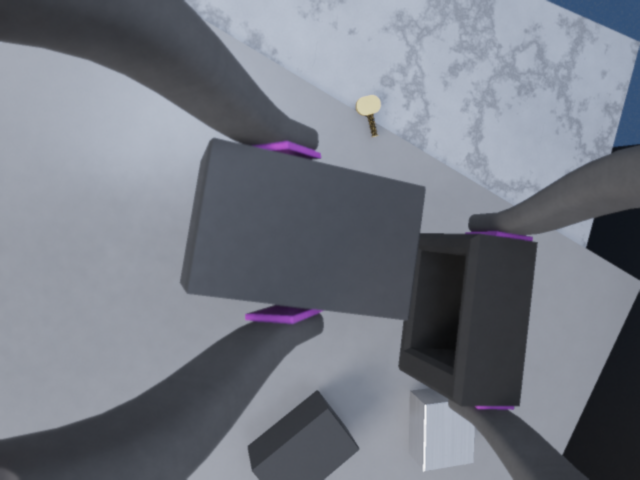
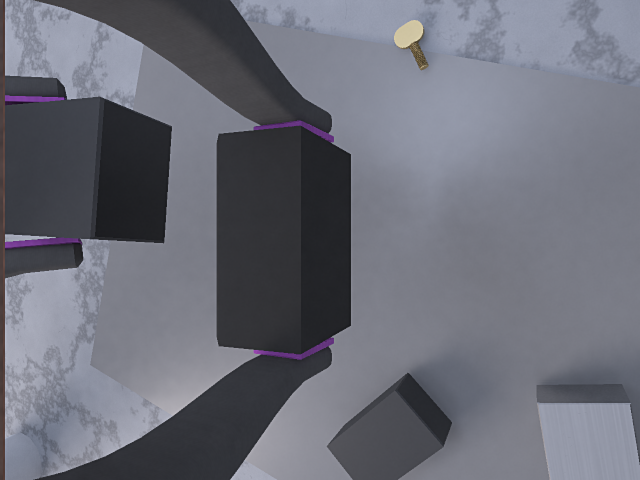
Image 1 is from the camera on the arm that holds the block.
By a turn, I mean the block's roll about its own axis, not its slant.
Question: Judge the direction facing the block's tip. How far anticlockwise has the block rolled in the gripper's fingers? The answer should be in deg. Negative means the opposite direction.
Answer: -2
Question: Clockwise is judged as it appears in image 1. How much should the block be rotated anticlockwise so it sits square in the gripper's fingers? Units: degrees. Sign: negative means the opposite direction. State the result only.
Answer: -2
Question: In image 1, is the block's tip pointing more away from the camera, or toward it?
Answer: away
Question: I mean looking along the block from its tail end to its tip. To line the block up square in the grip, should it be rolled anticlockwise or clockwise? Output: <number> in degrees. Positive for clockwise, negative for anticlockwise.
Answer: 2
